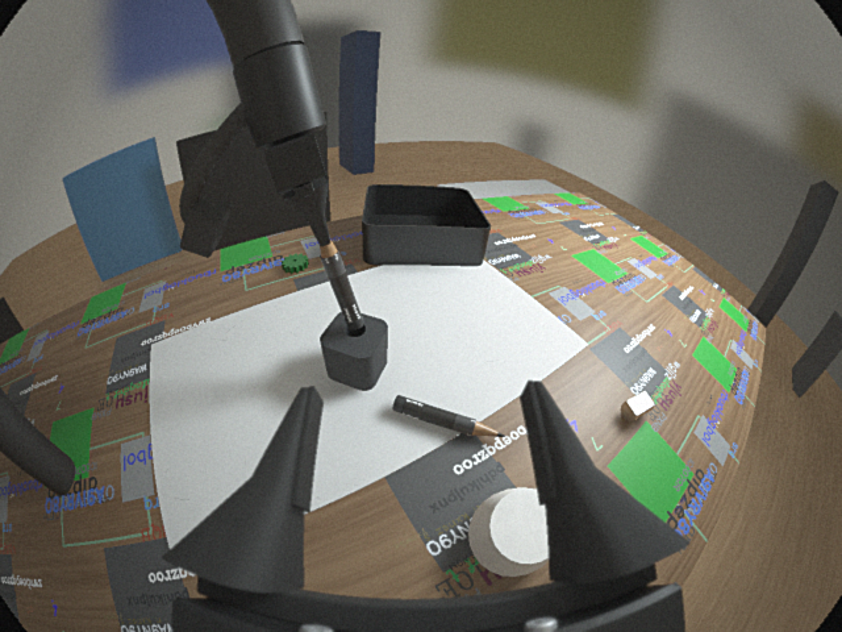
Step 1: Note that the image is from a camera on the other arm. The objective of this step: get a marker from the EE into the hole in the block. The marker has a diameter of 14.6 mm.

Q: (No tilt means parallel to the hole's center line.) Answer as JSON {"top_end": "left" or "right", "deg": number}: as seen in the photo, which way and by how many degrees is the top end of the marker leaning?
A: {"top_end": "left", "deg": 14}

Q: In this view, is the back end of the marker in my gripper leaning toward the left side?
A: Yes

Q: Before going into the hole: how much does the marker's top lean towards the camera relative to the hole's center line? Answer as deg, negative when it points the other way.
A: -6

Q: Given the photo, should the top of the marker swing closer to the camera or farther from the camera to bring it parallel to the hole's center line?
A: closer

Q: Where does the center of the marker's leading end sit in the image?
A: x=356, y=324

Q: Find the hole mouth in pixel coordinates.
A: x=355, y=329

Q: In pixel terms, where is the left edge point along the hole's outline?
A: x=344, y=330

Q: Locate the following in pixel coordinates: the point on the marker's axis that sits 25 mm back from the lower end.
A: x=347, y=301

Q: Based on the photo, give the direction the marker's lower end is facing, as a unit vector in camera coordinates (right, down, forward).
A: [0.17, 0.76, 0.62]

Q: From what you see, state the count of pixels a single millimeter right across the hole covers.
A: 1.2

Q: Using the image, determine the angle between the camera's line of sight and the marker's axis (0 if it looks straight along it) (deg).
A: 53

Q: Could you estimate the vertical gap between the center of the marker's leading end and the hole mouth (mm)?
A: 5.1

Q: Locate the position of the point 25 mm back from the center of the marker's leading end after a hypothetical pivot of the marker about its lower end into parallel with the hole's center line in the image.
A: x=354, y=302
